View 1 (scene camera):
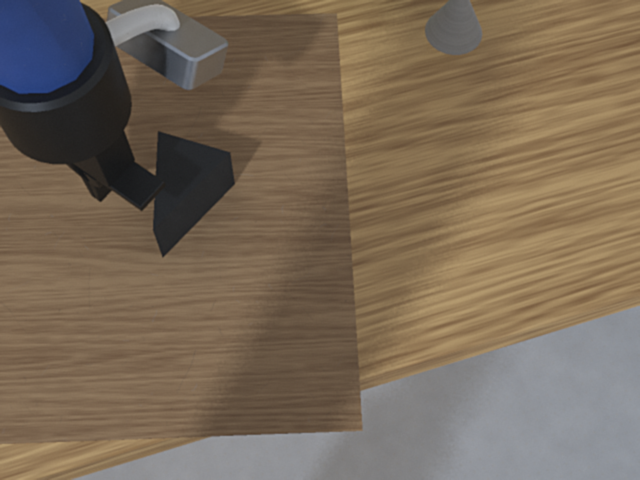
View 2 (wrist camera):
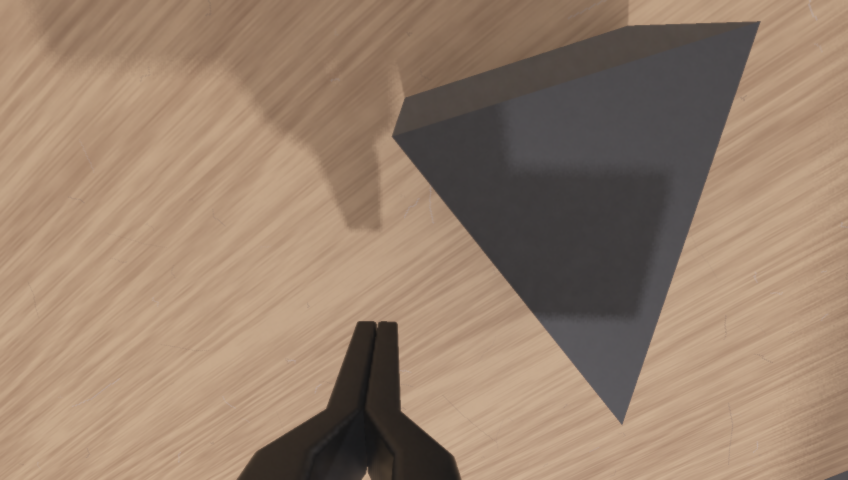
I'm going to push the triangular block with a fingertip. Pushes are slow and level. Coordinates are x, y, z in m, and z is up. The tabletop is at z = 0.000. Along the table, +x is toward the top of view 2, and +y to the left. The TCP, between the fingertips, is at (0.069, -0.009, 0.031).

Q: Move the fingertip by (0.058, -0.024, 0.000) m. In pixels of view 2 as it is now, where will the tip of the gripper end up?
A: (503, 88)

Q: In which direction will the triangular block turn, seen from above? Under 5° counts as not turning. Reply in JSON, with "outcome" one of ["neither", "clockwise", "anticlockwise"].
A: {"outcome": "clockwise"}

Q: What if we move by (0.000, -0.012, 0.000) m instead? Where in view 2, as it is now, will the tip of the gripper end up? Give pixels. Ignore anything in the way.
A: (430, 353)
